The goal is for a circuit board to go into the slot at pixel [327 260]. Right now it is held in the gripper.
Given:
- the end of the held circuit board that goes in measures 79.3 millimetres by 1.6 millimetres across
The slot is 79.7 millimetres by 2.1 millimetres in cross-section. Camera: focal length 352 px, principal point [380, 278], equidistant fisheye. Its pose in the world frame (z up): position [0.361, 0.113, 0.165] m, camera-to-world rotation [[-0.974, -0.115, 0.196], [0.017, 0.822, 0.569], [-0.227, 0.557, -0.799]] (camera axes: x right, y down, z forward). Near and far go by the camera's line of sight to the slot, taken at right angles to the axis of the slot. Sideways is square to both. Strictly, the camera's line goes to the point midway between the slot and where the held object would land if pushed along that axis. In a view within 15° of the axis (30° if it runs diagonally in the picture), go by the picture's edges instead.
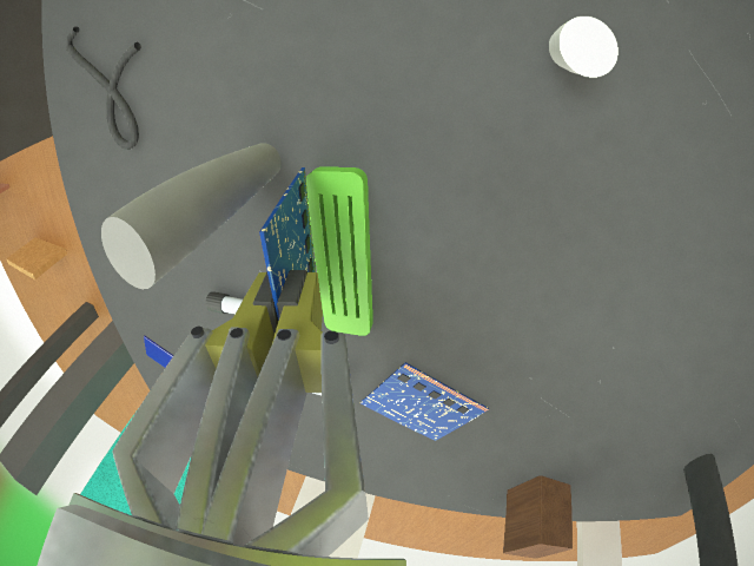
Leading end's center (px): [310, 237]
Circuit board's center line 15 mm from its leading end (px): [305, 251]
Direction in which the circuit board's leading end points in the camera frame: [0.00, -0.57, 0.82]
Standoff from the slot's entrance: 3 mm
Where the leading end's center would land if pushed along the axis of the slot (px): [312, 234]
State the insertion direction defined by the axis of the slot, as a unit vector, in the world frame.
[0.00, 0.00, -1.00]
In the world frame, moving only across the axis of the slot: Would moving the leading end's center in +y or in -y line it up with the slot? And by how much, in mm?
16 mm +y
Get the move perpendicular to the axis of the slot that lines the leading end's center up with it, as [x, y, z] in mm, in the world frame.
[-6.9, 16.1, 0.0]
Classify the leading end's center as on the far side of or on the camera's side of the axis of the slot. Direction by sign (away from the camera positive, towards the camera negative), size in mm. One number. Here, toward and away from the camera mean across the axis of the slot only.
-9
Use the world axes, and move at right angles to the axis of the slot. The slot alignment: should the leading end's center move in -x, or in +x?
-x
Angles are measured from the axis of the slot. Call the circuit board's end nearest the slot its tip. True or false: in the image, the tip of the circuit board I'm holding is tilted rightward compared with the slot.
False
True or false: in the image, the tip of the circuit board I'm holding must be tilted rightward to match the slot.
True
